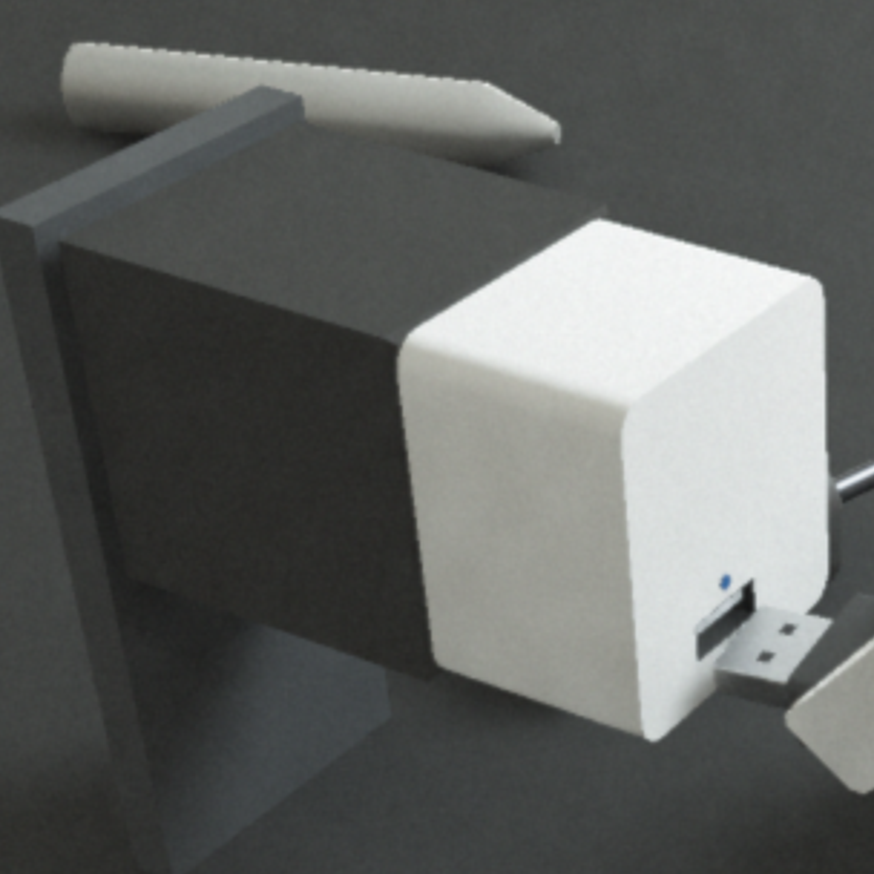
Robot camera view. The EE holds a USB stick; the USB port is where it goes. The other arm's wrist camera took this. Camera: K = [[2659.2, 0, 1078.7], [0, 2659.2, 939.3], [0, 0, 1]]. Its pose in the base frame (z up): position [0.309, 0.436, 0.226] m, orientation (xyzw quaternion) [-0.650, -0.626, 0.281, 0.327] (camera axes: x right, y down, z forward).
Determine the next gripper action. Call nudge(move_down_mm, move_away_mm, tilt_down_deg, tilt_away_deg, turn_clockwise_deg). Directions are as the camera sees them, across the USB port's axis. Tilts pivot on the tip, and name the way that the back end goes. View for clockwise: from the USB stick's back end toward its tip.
nudge(-2.8, -2.1, 5, 2, 10)
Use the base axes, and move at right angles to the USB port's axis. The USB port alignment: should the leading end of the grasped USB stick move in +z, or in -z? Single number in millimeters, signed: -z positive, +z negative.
-3
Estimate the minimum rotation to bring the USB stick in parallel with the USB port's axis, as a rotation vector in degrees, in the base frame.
[-4, 3, -1]
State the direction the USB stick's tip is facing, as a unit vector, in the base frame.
[-0.49, -0.87, -0.09]
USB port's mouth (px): (725, 619)
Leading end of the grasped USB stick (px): (739, 648)
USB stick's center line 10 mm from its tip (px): (811, 665)
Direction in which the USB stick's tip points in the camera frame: [-0.90, -0.24, 0.37]
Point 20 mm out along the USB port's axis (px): (871, 667)
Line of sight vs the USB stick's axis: 60°
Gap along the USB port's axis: 2 mm
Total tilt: 5°
